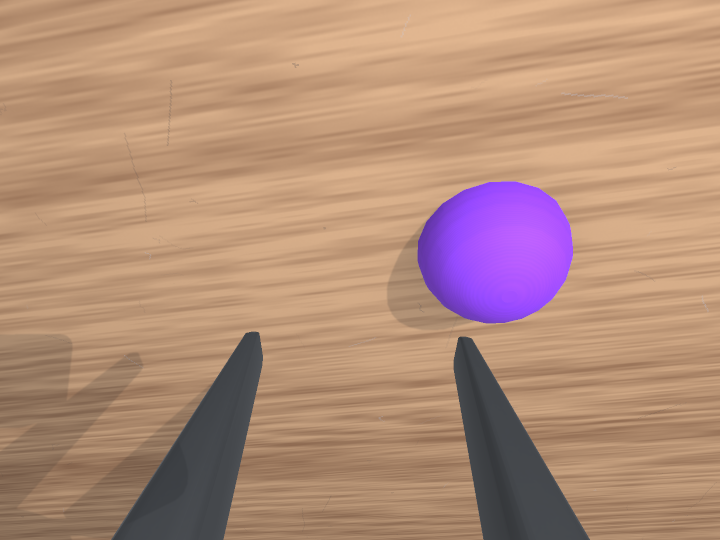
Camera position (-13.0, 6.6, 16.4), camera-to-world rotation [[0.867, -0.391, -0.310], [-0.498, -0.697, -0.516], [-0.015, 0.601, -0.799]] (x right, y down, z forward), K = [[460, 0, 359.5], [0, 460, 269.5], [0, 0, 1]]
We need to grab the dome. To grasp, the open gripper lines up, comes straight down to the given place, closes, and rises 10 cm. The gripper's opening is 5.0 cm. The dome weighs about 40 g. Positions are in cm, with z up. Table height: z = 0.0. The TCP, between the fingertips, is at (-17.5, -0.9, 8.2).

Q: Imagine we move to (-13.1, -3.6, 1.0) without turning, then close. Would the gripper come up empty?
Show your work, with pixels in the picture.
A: Open fingertips: (432, 210) and (563, 213)
Their height above the table: 1.0 cm
Way in: a finger hits the dome at (564, 229).
Answer: Yes

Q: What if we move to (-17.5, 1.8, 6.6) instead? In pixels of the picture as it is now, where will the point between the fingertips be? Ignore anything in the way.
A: (306, 238)

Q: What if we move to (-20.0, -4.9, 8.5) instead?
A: (353, 459)

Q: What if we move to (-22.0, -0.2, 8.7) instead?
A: (202, 401)
